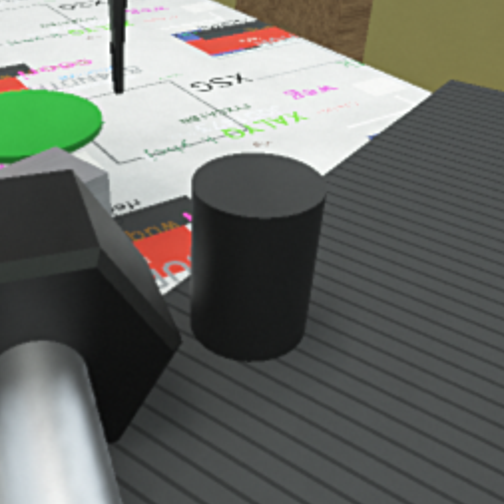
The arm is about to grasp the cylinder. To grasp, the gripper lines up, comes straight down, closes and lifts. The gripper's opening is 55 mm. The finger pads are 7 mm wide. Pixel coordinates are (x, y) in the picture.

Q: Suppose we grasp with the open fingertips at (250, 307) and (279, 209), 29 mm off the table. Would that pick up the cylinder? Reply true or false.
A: true
